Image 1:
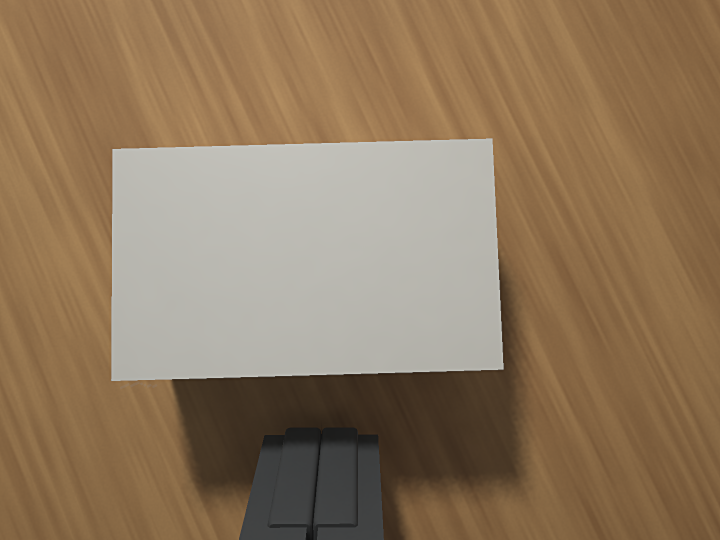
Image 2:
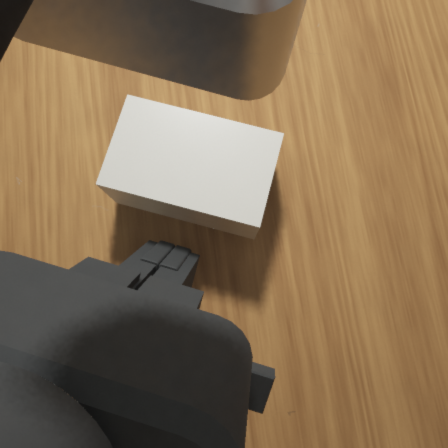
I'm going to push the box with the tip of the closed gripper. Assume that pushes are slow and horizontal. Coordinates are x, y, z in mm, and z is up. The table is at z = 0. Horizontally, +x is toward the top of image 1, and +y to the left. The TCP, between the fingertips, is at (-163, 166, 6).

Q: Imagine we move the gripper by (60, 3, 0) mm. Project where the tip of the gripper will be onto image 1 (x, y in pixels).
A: (313, 241)

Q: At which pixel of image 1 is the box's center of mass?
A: (312, 264)

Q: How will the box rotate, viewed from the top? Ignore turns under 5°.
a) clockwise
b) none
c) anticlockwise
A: b

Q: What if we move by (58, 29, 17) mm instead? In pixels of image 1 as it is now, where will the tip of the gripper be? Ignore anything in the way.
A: (201, 240)
